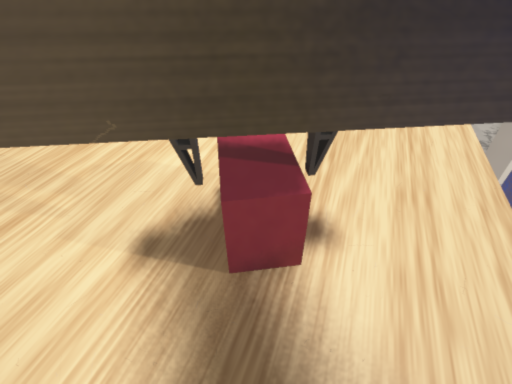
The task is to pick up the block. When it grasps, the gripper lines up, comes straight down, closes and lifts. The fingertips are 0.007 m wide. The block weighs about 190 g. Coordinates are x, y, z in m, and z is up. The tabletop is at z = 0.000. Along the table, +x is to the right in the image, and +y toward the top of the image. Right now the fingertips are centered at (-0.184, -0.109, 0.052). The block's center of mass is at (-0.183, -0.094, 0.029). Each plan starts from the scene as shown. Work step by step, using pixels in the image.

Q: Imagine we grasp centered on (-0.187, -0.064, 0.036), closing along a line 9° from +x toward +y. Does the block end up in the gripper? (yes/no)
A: Open fingertips: (210, 161) and (291, 154)
Their height above the table: 0.036 m
Way in: clear.
The fingers overlap it by 0.022 m from their tips.
Width at the pads: 0.044 m
Once gripped, the pads press on it head-on.
Weight: about 190 g
Center of mass: (256, 190), 0.030 m horizontally from the middle of where it's gripped
The pads can hold that.
Answer: yes

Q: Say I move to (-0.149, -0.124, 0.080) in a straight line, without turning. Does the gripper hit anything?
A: Path of the gripper's tip: (255, 176) to (331, 145)
Height above the table: 0.052 m to 0.080 m
Nothing is in the way.
Answer: No

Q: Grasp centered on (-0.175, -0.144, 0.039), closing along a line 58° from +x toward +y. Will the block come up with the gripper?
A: Open fingertips: (238, 282) and (298, 204)
Their height above the table: 0.039 m
Way in: a finger hits the block at (294, 176).
Answer: No

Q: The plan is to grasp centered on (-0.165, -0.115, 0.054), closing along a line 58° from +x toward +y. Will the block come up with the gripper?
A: Open fingertips: (261, 211) and (311, 155)
Their height above the table: 0.054 m
Way in: clear.
The fingers overlap it by 0.004 m from their tips.
They meet a corner or a slope.
That's too steep for friction to hold.
Answer: No.

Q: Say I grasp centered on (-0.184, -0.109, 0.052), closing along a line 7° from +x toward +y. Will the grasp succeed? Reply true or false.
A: Open fingertips: (203, 181) and (306, 172)
Their height above the table: 0.052 m
Way in: clear.
The fingers overlap it by 0.006 m from their tips.
Width at the pads: 0.044 m
Once gripped, the pads press on it head-on.
Weight: about 190 g
Center of mass: (256, 190), 0.015 m horizontally from the middle of where it's gripped
The pads can hold that.
Answer: true

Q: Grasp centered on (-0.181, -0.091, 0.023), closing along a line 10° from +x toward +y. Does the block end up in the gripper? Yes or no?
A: Open fingertips: (216, 201) and (302, 190)
Their height above the table: 0.023 m
Way in: clear.
The fingers overlap it by 0.035 m from their tips.
Width at the pads: 0.044 m
Once gripped, the pads press on it head-on.
Weight: about 190 g
Center of mass: (256, 190), 0.002 m horizontally from the middle of where it's gripped
The pads can hold that.
Answer: Yes

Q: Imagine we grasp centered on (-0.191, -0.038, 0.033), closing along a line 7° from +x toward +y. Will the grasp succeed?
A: Open fingertips: (209, 145) and (282, 140)
Their height above the table: 0.033 m
Way in: clear.
Between the pads: nothing. They close 0.011 m to the side of it.
Answer: No.
